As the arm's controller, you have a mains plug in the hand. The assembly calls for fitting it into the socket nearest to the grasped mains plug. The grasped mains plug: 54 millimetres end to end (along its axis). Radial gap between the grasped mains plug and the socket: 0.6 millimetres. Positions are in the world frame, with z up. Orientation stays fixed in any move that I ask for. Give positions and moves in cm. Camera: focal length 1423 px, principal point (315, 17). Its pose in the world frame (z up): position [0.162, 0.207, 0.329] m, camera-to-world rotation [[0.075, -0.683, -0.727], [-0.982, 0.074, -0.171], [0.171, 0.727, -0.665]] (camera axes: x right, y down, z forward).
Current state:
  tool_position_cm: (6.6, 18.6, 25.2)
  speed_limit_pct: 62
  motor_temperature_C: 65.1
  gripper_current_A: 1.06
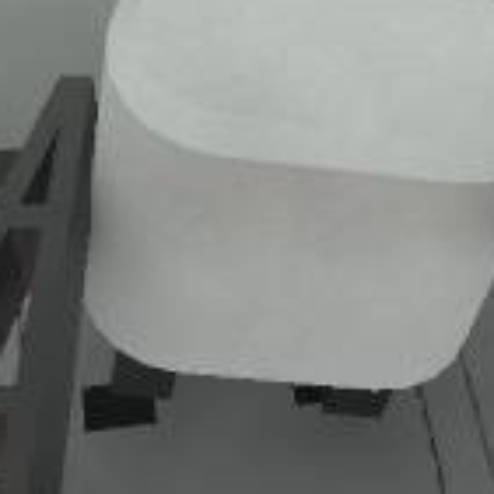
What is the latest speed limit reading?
62%
